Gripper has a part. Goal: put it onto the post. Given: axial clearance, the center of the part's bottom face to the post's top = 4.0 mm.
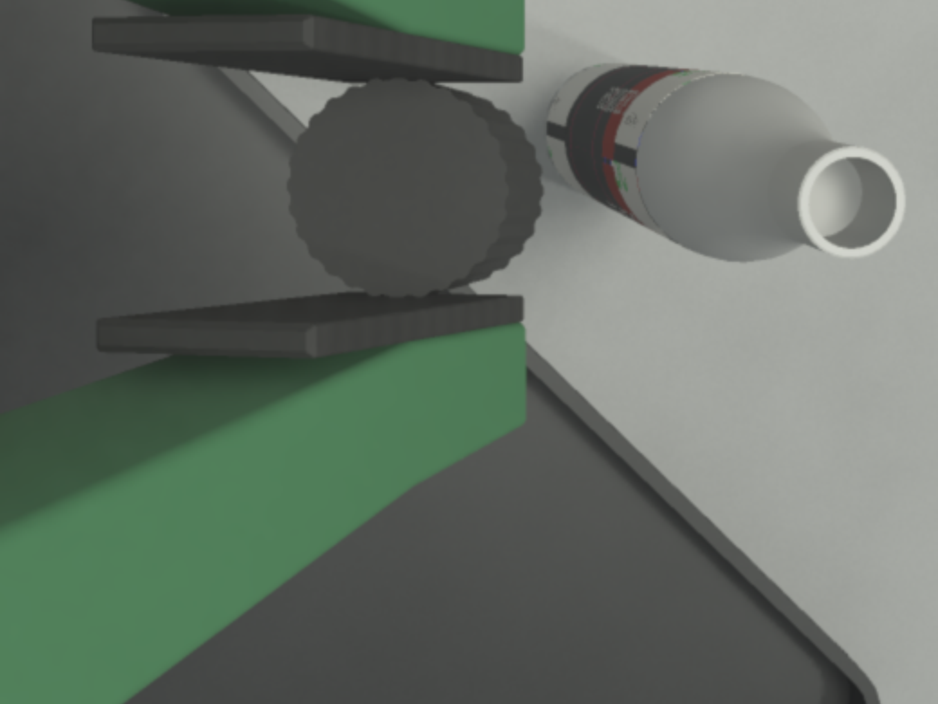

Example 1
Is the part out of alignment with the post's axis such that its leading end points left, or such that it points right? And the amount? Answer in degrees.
16.8° right

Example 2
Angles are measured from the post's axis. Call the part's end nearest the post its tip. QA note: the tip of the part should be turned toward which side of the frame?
Left

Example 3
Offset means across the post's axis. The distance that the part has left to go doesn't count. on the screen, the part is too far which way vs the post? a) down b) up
b

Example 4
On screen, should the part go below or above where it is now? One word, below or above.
below

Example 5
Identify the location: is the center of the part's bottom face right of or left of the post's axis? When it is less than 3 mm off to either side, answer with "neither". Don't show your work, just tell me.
left

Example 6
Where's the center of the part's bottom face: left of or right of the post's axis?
left

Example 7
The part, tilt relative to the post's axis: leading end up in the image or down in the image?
down

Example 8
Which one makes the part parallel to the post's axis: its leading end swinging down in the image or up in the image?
up
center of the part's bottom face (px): (444, 188)
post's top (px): (852, 202)
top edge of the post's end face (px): (852, 146)
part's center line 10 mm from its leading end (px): (419, 188)
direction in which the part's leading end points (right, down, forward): [-0.02, -0.06, 1.00]
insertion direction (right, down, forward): [-0.30, -0.14, 0.94]
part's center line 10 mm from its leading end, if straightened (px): (455, 198)
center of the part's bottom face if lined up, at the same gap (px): (865, 206)
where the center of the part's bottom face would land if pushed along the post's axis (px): (441, 185)
